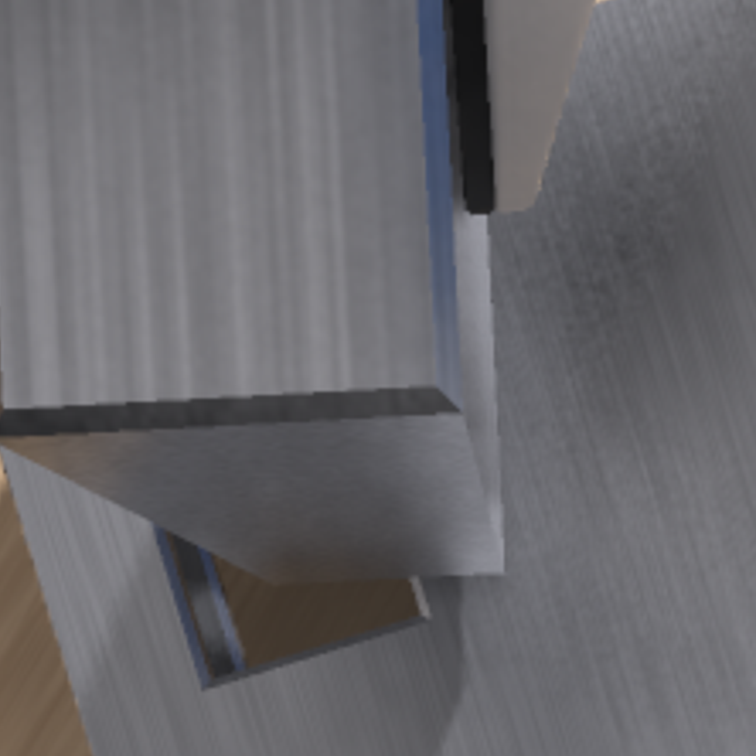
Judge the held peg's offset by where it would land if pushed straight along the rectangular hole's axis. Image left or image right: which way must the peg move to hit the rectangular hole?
Image left

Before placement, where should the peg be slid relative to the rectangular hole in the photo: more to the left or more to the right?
It should be slid more to the left.

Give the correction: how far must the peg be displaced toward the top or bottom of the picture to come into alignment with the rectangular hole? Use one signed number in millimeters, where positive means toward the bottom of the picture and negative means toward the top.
+7.3 mm

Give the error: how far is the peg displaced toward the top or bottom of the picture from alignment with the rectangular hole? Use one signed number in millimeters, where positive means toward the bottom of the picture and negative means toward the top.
-7.3 mm

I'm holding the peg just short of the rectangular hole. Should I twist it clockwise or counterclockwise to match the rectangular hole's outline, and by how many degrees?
Counterclockwise, 14 degrees.

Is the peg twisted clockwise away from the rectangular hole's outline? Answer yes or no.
Yes

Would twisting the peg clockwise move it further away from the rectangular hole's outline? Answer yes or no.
Yes
